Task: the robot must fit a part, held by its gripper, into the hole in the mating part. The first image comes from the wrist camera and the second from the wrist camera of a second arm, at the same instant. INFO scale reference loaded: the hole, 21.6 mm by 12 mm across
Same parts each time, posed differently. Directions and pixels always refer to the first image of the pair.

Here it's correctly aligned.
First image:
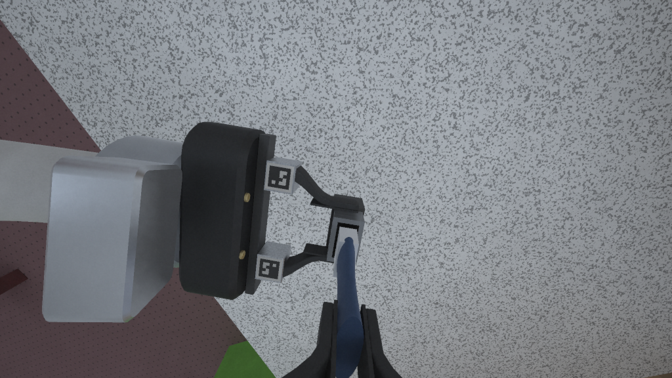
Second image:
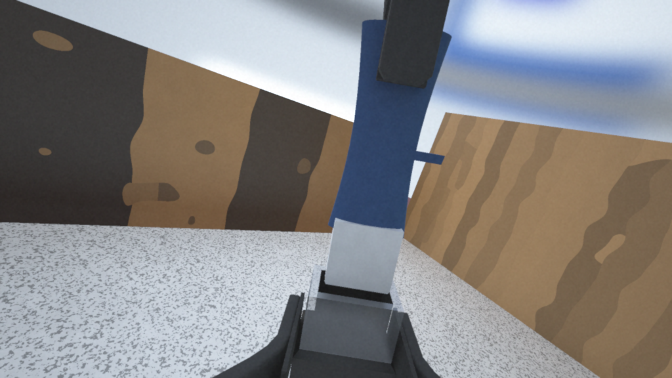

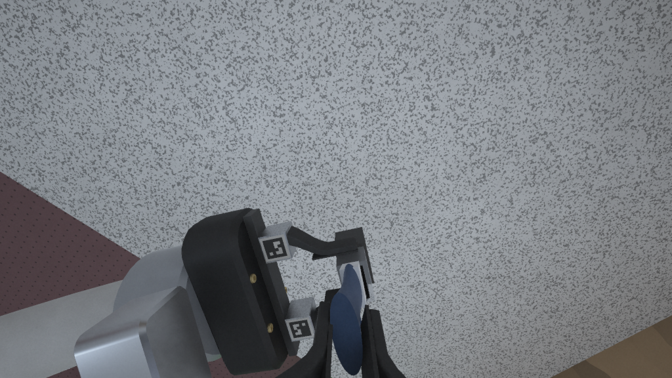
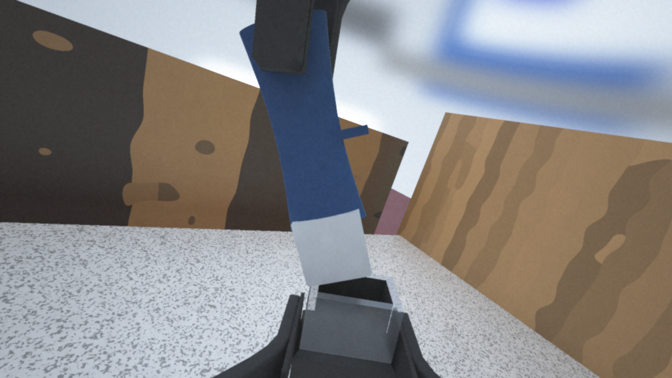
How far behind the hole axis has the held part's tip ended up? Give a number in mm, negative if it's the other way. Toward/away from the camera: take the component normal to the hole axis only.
-5.1
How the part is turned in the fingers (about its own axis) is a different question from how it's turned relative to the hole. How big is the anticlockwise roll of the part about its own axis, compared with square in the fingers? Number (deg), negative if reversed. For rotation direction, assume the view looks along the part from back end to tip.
20.6
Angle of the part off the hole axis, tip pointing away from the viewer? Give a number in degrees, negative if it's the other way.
21.3
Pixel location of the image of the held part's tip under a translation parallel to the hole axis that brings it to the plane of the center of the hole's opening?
(353, 276)
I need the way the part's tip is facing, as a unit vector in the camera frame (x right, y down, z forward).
[0.10, 0.13, 0.99]

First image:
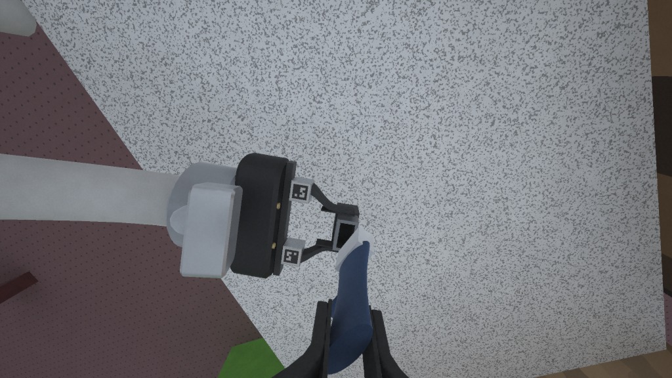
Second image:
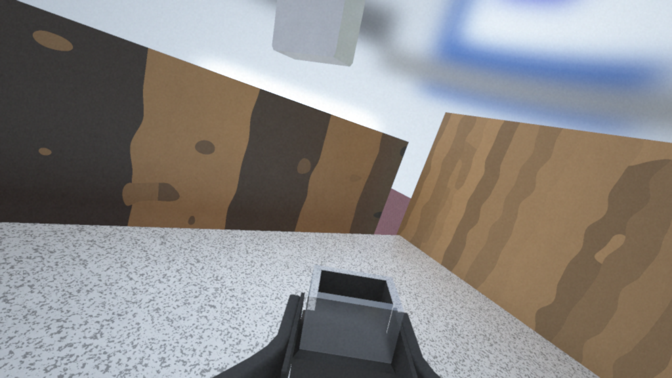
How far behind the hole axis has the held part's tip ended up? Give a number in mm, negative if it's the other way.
-21.5
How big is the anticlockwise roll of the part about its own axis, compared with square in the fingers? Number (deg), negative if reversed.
-26.5
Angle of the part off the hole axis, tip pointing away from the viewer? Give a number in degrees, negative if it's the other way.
-0.9
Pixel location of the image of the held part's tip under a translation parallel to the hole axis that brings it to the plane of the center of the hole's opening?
(351, 210)
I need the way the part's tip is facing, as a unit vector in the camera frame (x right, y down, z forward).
[0.11, -0.23, 0.97]

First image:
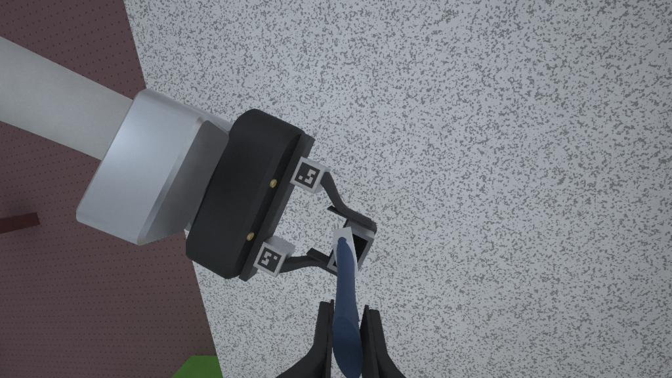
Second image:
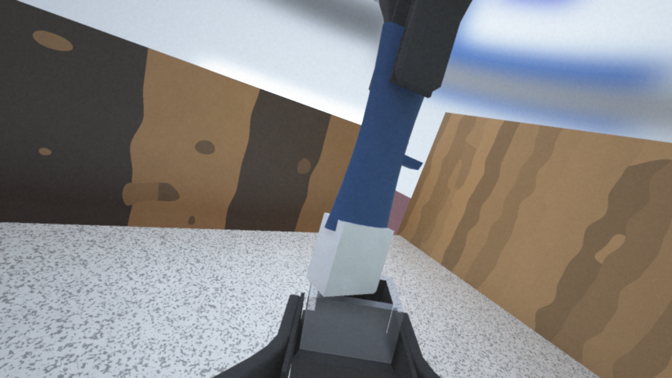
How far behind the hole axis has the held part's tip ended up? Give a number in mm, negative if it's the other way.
-5.3
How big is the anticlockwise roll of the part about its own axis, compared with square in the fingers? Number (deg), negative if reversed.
20.1
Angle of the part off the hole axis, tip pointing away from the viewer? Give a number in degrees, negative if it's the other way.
-8.0
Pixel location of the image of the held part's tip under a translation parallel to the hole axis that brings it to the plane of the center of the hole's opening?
(345, 242)
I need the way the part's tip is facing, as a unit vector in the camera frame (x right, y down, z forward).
[0.03, -0.23, 0.97]

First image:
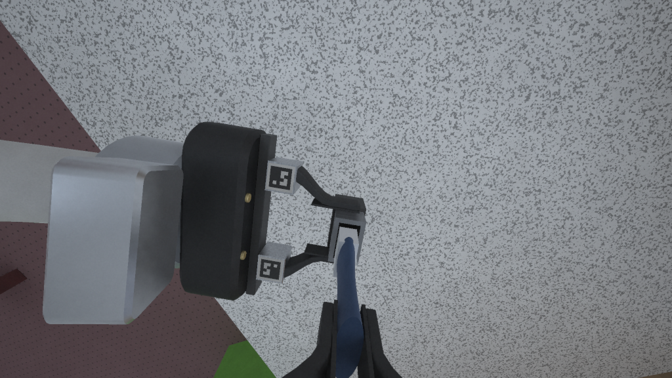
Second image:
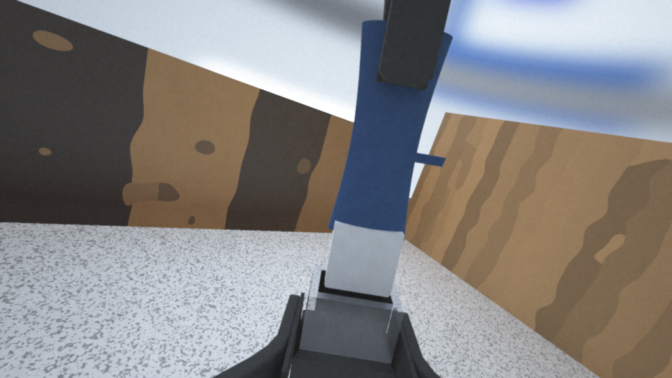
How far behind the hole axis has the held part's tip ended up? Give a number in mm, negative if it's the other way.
-0.1
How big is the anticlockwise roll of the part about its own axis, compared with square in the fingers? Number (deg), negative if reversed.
0.0
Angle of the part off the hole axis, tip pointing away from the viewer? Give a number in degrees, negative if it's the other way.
0.1
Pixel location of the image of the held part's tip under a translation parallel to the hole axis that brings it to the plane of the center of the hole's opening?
(345, 242)
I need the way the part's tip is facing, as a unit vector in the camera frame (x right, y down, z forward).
[0.03, -0.23, 0.97]
